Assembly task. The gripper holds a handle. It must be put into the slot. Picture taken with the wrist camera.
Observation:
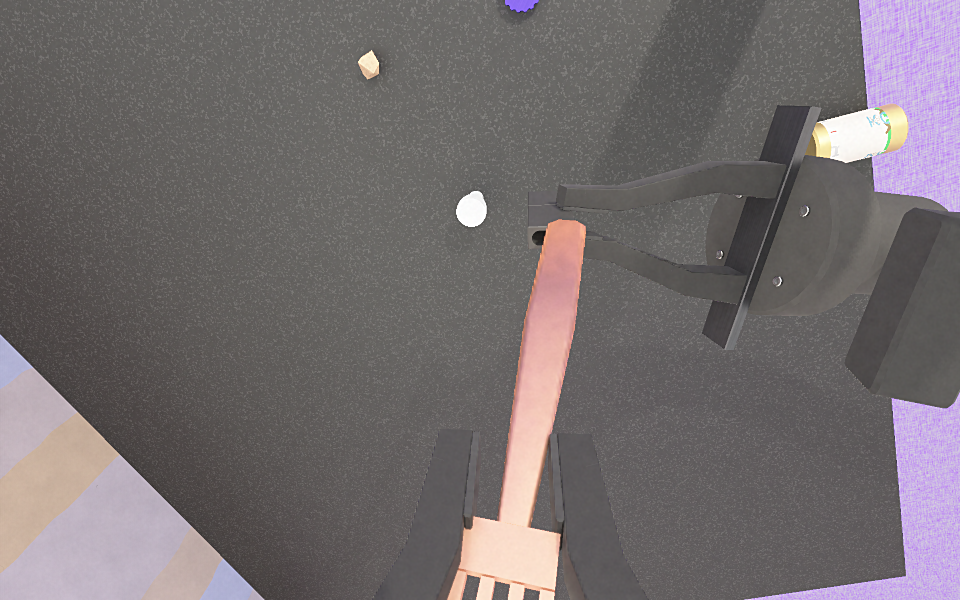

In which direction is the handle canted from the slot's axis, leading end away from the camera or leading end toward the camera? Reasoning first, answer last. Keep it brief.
Leading end at [567, 223]
50 mm back along its center line: [553, 302]
If it were straight, that would be at [579, 268]
The difference has a component of 30.0 px away from the camera
At about 3.03 px/mm, that's 30.0 / 3.03 = 9.9 mm
Its rear end leans asin(9.9 / 50) = 11° that way, so its leading end points toward the camera
So: Toward
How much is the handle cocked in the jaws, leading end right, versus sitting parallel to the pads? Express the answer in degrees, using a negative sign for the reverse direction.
9
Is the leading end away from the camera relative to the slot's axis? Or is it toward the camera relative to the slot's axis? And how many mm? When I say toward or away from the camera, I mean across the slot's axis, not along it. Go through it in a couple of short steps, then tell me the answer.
Leading end at [567, 223], slot at [552, 237]
Gap along the axis ≈ 1.5 mm
Pushed straight in, it lands at [567, 222]
Its miss has a component of 11.6 px toward the camera
Scale that way ≈ 2.43 px/mm
Offset = 11.6 / 2.43 = 4.8 mm
So: Toward, 4.8 mm
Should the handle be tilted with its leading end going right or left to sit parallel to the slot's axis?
Left
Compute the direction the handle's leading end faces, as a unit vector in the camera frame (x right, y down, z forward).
[0.23, -0.61, 0.76]
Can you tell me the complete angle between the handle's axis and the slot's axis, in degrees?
16°
